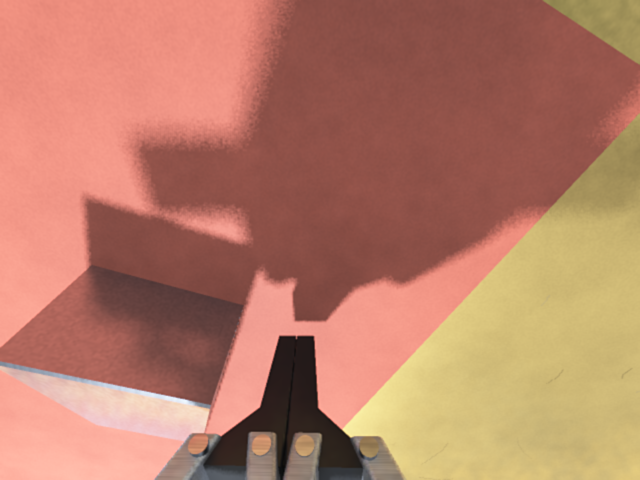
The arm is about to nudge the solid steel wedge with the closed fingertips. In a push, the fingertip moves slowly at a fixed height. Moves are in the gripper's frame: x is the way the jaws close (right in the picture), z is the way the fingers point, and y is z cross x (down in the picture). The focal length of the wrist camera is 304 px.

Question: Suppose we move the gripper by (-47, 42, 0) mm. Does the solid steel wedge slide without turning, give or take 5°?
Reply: No.

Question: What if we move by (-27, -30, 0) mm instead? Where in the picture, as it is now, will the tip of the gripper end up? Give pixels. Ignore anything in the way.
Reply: (202, 281)

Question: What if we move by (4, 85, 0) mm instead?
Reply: (313, 462)

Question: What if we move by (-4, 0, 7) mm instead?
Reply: (289, 334)

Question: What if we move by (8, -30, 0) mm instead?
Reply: (321, 284)
